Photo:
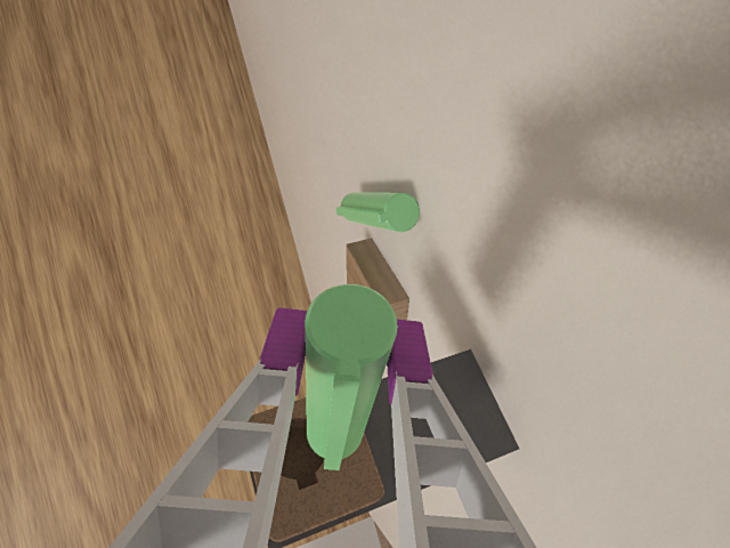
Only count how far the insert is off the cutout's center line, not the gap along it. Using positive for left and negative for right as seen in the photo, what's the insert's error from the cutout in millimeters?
-13.4 mm

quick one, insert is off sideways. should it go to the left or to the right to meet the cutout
to the left

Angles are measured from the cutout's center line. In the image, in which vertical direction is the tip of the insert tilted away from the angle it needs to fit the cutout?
Down

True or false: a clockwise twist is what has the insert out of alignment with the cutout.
True

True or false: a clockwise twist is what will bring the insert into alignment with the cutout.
False

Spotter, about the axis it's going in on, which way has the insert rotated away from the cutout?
Clockwise

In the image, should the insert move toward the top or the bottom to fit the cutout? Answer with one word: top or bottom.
bottom

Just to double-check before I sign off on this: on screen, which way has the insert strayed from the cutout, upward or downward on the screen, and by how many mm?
Upward, 3.6 mm

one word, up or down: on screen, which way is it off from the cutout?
up
